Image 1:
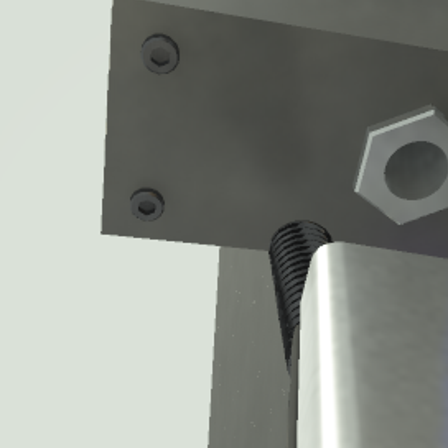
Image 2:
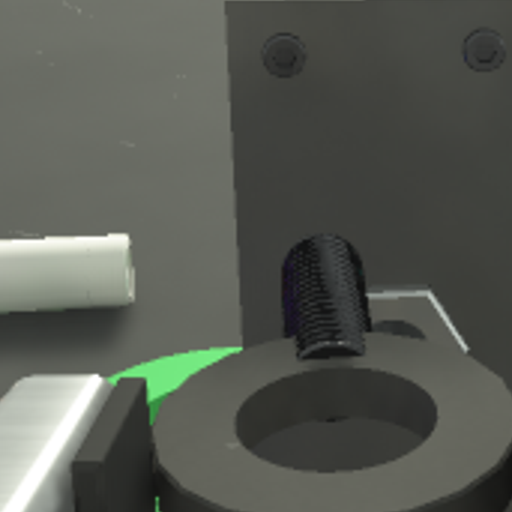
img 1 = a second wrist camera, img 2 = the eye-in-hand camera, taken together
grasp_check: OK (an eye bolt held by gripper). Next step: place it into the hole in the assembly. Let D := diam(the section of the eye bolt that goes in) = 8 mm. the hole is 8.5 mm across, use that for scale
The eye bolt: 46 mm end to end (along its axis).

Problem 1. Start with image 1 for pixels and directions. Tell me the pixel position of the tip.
[300, 246]
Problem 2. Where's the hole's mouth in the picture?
[416, 171]
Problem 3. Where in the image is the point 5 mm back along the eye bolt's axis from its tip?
[305, 270]
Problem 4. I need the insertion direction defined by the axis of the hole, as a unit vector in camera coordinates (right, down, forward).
[-0.15, -0.66, 0.73]
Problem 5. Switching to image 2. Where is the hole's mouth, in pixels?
[390, 355]
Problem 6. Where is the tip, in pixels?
[321, 268]
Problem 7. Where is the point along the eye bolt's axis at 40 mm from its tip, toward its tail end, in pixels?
[343, 500]
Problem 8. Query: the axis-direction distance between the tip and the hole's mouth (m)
0.0092 m
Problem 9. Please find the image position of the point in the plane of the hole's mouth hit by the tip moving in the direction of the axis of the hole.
[318, 229]
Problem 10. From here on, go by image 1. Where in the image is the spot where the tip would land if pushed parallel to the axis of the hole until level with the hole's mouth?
[292, 207]
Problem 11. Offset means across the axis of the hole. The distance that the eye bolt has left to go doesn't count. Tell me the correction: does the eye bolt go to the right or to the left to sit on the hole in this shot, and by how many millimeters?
To the right, 16.6 millimeters
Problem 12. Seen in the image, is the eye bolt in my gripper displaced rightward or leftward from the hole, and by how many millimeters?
Leftward, 16.6 mm
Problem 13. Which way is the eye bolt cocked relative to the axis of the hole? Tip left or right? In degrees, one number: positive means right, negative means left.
0
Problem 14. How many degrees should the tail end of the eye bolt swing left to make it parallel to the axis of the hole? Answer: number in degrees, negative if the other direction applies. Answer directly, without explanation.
0
